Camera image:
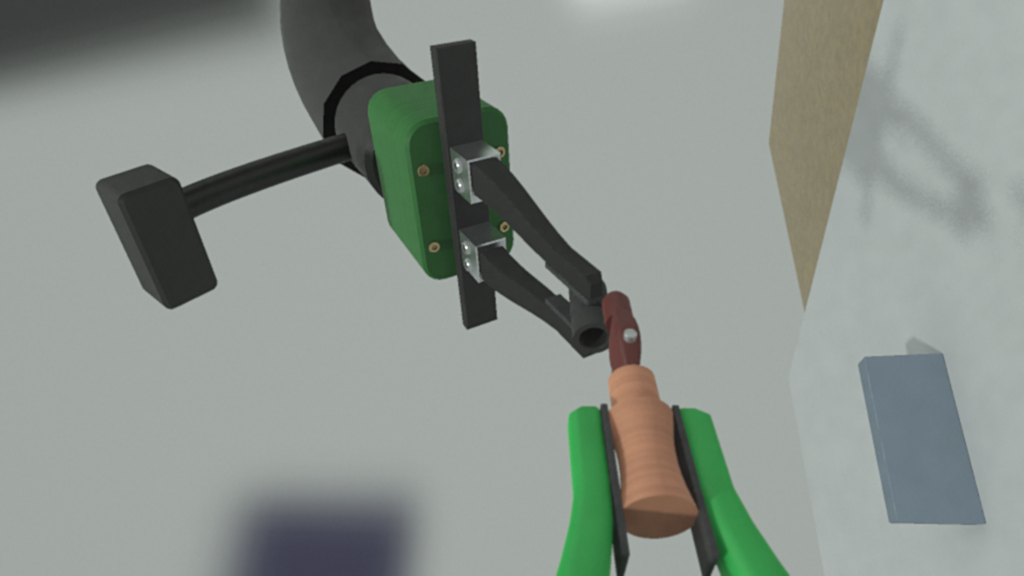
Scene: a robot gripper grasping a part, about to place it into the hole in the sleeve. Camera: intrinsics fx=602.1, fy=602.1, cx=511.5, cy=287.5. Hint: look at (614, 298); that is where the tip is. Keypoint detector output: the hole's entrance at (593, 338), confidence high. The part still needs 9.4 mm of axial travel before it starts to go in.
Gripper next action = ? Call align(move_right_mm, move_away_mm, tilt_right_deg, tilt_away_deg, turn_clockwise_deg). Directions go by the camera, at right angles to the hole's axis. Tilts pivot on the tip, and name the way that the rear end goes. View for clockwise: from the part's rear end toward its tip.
align(-7.1, 21.4, 0, 0, 0)

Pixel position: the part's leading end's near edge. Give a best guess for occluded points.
(613, 290)

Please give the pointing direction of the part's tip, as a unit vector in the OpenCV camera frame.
[0.01, -0.61, 0.79]

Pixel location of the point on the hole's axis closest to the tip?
(597, 362)

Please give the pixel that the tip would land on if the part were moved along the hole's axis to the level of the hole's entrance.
(610, 275)
